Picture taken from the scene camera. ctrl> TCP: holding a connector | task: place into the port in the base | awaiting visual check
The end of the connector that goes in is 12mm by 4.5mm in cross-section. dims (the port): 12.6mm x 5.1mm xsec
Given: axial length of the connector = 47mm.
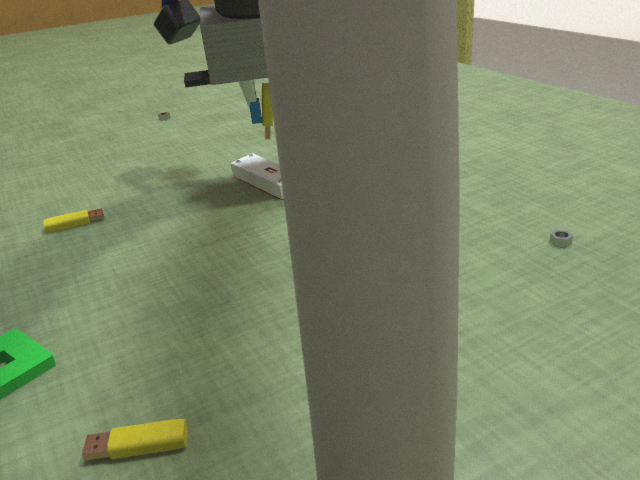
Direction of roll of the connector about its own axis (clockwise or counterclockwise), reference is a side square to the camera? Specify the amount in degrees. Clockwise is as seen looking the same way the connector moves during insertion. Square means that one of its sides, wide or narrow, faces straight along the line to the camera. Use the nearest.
Unclear from this view: probably between 9° clockwise and 26° counterclockwise. I'd look again from closer, or from another side.
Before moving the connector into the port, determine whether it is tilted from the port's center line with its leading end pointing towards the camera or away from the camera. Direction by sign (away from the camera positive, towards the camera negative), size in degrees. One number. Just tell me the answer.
-8
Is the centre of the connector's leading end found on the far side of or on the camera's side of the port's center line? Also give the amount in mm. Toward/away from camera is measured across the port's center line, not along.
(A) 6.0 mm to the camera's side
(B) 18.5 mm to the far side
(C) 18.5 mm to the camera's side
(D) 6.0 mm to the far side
D
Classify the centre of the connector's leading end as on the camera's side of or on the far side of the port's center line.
far side
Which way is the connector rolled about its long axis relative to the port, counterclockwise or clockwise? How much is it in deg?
Hard to tell from this view: probably between 59° clockwise and 24° clockwise. A closer look or another angle would help.
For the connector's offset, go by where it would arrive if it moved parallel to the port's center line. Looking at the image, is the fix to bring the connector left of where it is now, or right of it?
The fix is to bring it left.
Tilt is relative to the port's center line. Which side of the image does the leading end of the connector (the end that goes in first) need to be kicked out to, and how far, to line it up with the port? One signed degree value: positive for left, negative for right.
-10°
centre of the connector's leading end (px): [267, 138]
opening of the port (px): [270, 170]
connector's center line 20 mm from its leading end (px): [267, 115]
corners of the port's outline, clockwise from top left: [264, 169], [269, 167], [277, 171], [272, 173]
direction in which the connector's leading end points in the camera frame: [-0.03, 0.92, 0.39]
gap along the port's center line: 28.2 mm
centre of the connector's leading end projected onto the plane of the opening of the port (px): [272, 167]
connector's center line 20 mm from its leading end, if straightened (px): [263, 116]
